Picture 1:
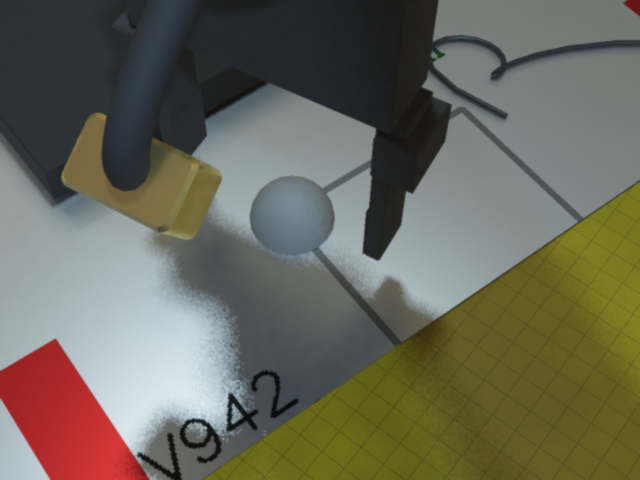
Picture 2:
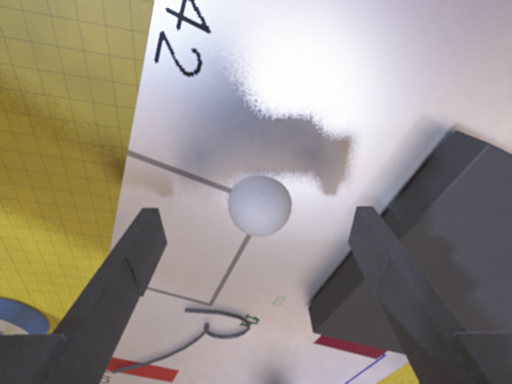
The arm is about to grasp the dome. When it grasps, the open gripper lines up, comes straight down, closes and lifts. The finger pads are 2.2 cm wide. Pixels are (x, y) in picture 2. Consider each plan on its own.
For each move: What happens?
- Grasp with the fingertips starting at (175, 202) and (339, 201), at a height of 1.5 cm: It slips out of the fingers as they lift.
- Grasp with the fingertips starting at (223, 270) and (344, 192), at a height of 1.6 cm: It slips out of the fingers as they lift.
